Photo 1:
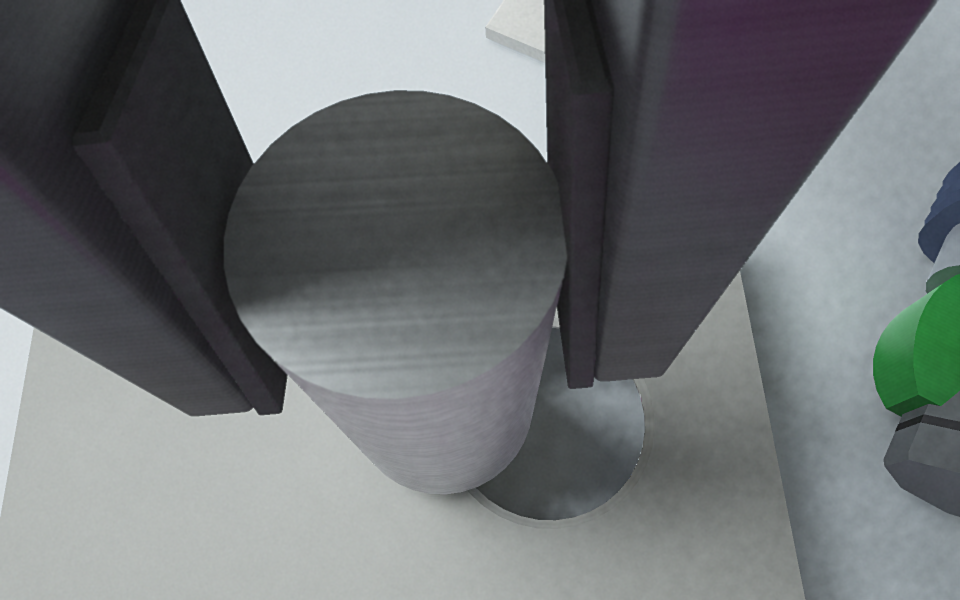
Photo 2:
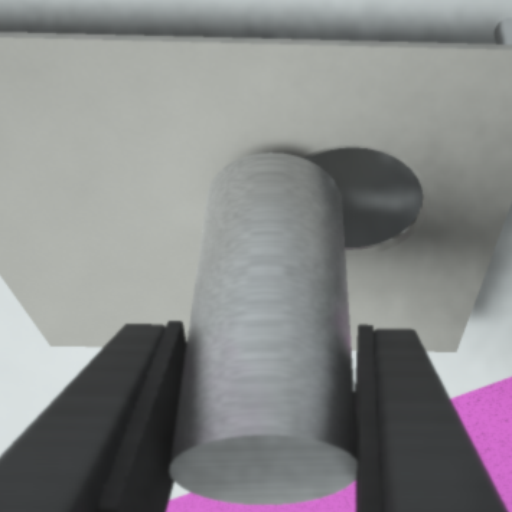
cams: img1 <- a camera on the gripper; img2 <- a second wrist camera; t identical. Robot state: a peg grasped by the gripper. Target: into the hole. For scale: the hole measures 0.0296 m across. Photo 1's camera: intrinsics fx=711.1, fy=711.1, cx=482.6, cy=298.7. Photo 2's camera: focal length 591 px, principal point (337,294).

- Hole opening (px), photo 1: (546,417)
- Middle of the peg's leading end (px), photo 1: (442,402)
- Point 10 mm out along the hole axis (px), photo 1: (549,403)
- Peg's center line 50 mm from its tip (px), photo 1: (403,256)
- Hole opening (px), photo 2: (351,206)
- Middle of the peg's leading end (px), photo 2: (275,206)
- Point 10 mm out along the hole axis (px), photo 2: (351,242)
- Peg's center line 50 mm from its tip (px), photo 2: (267,443)
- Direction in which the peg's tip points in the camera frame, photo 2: [-0.04, -0.79, 0.61]
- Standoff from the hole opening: 3.1 mm
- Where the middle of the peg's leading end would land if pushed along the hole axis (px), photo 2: (276,195)
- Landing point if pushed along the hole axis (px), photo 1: (445,406)
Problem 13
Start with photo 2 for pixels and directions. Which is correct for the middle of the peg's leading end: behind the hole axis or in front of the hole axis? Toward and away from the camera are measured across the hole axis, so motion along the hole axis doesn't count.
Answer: In front
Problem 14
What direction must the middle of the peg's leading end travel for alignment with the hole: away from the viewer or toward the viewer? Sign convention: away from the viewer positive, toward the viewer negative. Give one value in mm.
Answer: +2.3
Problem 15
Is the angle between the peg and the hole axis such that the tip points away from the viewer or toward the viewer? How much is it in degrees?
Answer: Away, 2°
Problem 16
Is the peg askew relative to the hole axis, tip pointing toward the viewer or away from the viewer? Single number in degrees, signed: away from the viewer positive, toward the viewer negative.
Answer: +2
